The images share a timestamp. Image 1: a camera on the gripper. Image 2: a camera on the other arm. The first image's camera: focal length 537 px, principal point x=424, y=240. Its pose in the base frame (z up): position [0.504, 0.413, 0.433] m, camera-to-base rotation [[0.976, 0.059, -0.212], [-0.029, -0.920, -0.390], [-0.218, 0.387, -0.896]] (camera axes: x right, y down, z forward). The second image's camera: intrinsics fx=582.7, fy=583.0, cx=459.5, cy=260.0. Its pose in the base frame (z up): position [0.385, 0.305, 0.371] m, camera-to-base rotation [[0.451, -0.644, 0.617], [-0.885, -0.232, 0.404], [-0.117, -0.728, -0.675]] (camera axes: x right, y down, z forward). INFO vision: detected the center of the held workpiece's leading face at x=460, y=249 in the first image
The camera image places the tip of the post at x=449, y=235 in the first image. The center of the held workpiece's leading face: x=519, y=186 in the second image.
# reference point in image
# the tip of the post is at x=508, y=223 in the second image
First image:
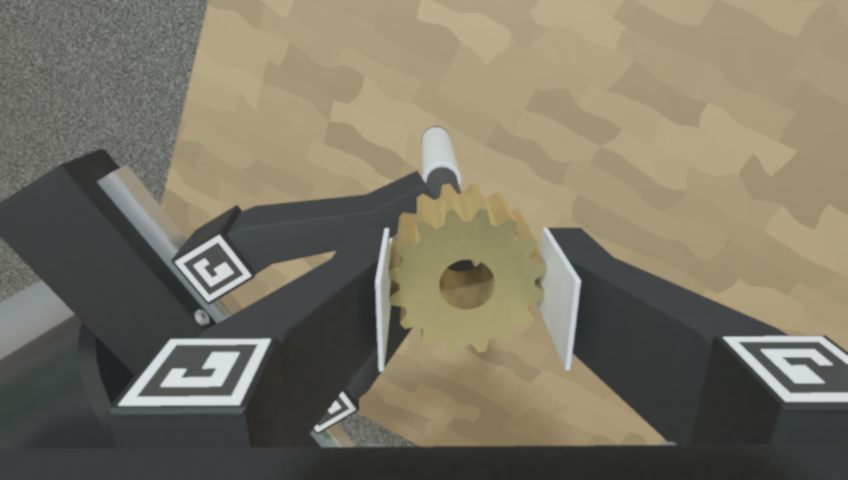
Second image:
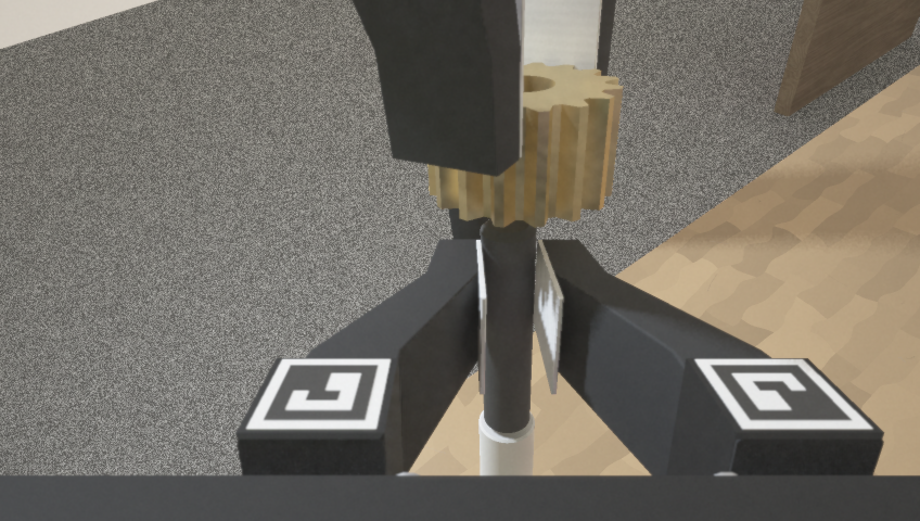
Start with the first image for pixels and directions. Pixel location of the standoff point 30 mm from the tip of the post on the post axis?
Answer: x=455, y=278
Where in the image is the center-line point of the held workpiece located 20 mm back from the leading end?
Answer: x=466, y=280
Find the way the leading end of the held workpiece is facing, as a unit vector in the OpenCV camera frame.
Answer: [-0.01, -0.37, 0.93]
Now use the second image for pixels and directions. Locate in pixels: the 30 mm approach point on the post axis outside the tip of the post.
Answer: x=509, y=89
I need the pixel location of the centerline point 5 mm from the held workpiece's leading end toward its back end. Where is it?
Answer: x=519, y=165
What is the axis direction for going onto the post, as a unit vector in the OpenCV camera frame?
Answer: [0.03, 0.86, 0.51]
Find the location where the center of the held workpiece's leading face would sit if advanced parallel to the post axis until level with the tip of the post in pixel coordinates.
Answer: x=518, y=219
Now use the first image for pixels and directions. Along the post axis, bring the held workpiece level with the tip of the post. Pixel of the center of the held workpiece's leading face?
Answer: x=458, y=239
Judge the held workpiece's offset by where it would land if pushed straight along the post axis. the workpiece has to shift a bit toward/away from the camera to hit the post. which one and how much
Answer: toward, 1.8 mm
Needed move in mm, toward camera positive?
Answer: 1.8 mm
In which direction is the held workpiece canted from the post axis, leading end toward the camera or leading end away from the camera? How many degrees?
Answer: 0 degrees
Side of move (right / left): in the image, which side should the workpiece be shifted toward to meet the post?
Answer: Left
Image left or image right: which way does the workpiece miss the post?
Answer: Image right
